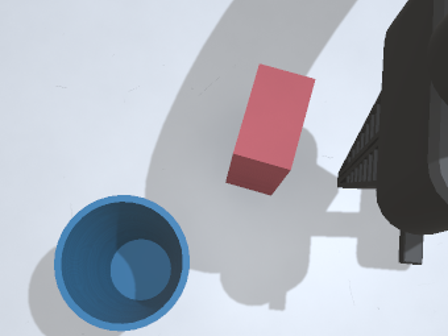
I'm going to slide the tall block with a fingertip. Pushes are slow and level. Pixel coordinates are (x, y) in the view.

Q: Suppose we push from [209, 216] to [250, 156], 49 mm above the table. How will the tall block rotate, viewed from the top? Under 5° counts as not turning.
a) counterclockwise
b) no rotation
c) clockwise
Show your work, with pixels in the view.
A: In the view, it goes mostly up.
The center of mass is at [265, 136]. Projected to the push's height, it's at [268, 129].
The push's line passes through the center of mass.
Pushing up, through the center of mass, slides it with almost no turn.
Answer: b
